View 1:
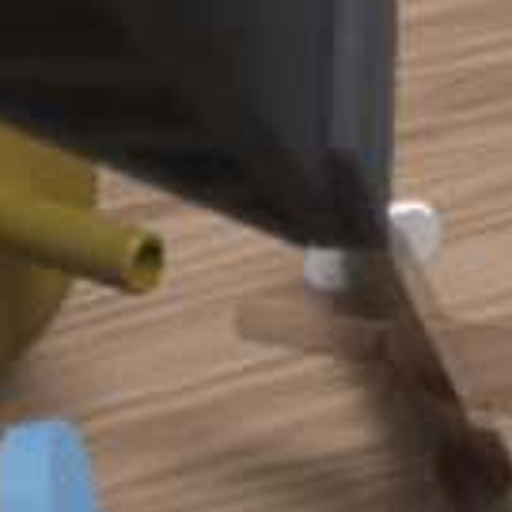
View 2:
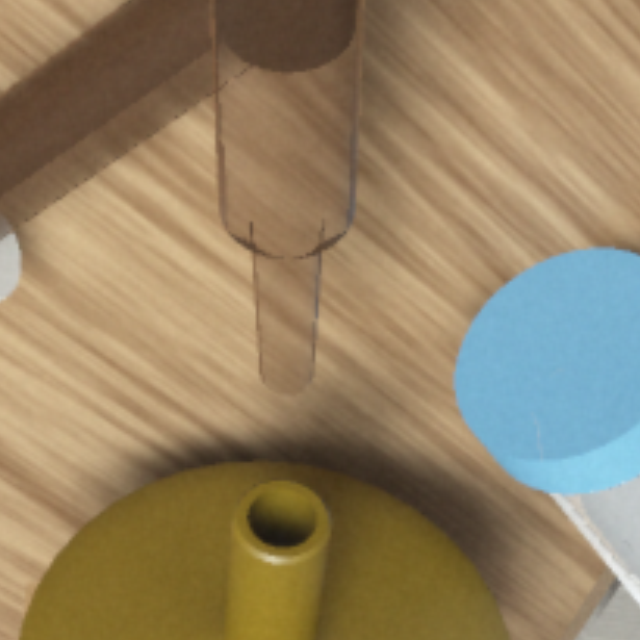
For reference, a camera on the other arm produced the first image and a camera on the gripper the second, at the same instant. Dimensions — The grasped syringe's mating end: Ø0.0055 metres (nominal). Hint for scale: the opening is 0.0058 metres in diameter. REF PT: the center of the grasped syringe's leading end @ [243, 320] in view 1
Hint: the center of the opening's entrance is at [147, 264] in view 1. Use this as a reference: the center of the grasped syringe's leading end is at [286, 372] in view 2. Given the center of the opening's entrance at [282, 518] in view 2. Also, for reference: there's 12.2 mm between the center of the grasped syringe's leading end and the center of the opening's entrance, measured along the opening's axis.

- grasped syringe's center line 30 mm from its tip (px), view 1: [460, 362]
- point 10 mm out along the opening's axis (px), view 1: [216, 284]
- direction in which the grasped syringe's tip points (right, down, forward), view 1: [-0.93, -0.19, 0.31]
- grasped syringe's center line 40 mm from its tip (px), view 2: [287, 43]
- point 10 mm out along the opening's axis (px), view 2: [289, 448]
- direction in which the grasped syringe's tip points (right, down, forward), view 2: [0.02, 0.61, 0.79]
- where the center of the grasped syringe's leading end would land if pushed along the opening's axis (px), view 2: [278, 459]
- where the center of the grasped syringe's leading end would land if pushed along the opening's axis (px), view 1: [160, 295]
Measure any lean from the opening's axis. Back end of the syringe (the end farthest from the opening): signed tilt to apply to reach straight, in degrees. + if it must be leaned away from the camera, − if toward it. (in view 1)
2°
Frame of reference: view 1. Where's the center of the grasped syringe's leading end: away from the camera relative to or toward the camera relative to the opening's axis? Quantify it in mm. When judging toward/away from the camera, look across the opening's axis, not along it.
away, 5 mm
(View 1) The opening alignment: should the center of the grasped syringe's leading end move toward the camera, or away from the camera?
toward
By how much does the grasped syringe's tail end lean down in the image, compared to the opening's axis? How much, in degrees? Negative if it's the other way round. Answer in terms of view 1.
-5
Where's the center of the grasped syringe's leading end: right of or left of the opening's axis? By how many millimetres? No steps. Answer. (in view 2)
left, 1 mm
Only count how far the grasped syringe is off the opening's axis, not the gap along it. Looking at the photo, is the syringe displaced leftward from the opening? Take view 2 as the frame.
Yes
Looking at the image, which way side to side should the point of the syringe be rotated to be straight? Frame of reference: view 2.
Left
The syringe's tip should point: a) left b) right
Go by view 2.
a
